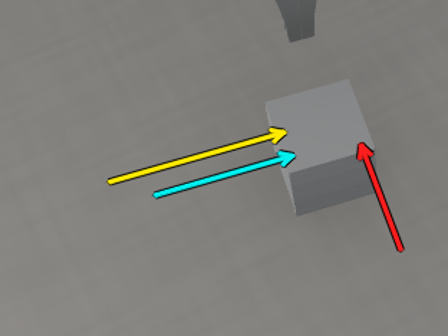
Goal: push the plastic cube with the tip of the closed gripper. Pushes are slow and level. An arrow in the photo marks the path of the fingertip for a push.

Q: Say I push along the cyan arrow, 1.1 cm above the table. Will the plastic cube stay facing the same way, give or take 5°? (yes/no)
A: yes

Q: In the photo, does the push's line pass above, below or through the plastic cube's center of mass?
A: Through it

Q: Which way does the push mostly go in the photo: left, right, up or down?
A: right
